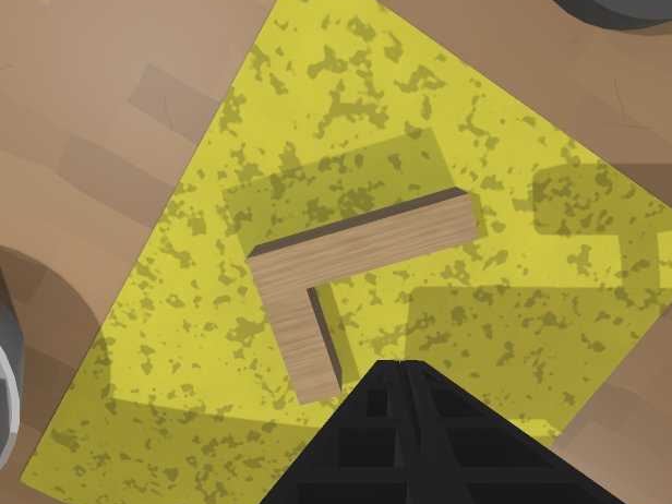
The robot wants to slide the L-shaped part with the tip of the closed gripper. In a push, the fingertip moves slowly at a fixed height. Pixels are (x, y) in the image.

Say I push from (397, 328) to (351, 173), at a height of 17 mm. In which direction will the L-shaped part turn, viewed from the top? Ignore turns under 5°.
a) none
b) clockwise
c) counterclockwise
c
